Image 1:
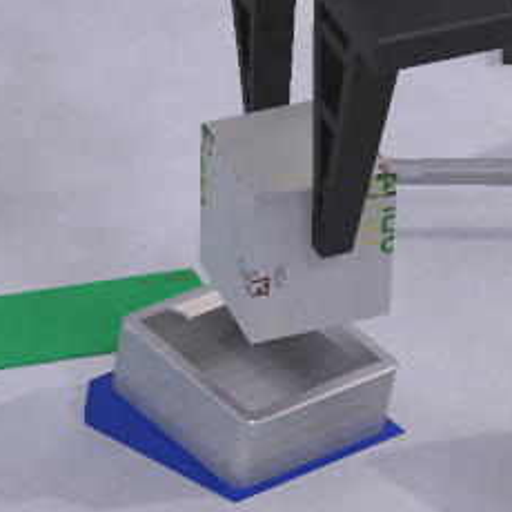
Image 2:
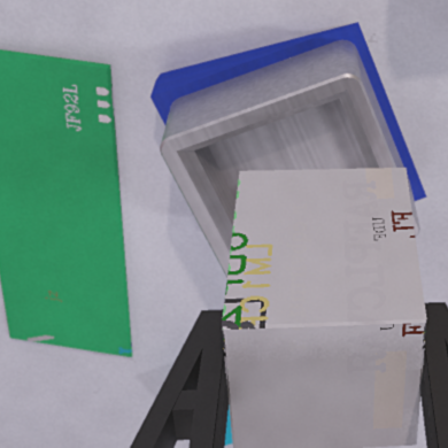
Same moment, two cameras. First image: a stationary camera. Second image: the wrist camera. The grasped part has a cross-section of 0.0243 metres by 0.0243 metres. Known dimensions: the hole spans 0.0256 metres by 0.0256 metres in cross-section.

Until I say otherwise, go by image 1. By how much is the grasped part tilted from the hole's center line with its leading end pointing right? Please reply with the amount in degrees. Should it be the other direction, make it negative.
7.8
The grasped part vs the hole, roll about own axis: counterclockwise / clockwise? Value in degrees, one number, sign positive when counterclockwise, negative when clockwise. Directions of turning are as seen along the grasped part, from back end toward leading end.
-20.2
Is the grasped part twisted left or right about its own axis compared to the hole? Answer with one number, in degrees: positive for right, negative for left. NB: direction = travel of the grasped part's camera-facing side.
-20.2
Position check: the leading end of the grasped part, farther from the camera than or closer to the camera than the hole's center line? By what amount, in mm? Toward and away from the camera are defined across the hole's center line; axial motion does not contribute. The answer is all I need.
3 mm closer
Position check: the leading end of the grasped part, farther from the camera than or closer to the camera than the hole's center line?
Closer
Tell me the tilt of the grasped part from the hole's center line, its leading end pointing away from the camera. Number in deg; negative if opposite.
2.3
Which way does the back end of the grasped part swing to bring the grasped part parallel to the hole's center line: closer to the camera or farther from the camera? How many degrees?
2.3 degrees farther
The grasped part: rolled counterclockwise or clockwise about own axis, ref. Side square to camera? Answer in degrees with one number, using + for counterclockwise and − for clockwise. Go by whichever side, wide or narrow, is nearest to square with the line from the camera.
22.3
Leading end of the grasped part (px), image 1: (293, 289)
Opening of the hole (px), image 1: (260, 339)
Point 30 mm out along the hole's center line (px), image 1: (289, 195)
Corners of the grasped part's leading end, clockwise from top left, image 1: (199, 263), (334, 234), (389, 315), (250, 345)
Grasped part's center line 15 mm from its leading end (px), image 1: (295, 216)
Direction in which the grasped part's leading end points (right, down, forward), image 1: [0.08, 0.77, 0.64]
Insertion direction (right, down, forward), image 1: [-0.06, 0.77, 0.63]
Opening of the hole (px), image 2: (295, 192)
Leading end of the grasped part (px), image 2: (323, 229)
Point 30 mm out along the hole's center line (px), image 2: (296, 313)
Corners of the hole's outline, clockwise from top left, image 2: (192, 156), (339, 104), (390, 225), (253, 274)
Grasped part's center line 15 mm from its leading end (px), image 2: (324, 305)
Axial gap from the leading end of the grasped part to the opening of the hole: 14 mm
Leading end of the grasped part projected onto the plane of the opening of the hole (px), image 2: (321, 181)
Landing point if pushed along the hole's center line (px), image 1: (280, 354)
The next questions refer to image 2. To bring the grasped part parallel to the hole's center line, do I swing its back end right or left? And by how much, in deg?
1.7 degrees right
